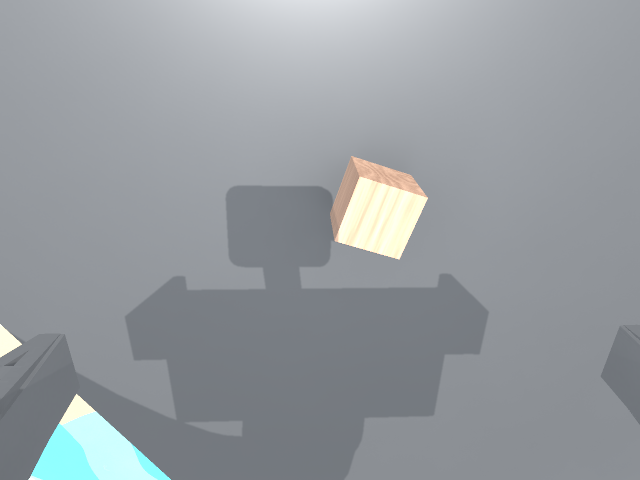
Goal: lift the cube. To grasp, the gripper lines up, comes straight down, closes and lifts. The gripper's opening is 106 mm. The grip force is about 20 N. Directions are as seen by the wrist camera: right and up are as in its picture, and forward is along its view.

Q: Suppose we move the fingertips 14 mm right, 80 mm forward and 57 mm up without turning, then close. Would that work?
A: No.

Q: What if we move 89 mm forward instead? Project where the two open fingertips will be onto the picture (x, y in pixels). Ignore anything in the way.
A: (198, 299) and (466, 296)

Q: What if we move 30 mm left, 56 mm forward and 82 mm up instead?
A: (74, 51) and (407, 56)

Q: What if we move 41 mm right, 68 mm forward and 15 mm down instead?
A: (302, 352) and (602, 347)

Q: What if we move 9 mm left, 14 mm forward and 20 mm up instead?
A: (65, 256) and (532, 252)
